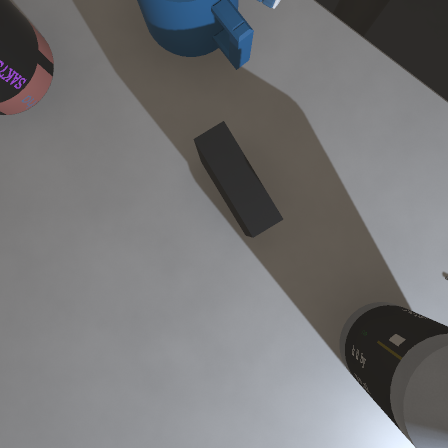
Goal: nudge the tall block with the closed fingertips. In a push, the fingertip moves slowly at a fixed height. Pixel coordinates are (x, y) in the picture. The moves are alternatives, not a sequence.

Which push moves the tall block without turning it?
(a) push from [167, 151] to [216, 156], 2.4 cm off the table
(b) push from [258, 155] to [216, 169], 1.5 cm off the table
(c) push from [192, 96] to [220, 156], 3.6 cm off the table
(c)
